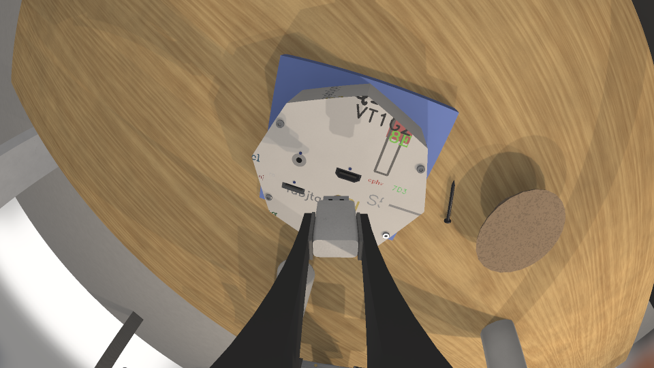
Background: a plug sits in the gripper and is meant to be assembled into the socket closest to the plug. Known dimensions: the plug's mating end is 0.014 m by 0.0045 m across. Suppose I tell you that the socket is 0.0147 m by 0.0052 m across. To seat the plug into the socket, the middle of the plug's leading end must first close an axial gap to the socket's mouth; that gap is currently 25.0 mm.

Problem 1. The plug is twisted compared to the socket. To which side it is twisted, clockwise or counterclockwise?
Counterclockwise

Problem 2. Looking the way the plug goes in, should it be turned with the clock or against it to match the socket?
With it

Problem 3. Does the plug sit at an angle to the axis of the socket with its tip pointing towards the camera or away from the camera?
Away

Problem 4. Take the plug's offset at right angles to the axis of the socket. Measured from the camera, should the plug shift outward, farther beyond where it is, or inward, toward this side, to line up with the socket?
Inward

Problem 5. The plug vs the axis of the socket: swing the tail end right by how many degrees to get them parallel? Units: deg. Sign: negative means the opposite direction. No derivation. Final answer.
-8

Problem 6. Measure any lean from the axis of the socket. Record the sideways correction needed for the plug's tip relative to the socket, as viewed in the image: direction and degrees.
Right, 8°
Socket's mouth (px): [347, 175]
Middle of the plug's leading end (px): [336, 199]
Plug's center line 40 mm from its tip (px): [335, 245]
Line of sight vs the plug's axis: 30°
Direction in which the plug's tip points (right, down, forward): [0.03, -0.45, 0.89]
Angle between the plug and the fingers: 0°
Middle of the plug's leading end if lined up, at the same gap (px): [341, 198]
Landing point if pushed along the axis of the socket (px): [342, 176]
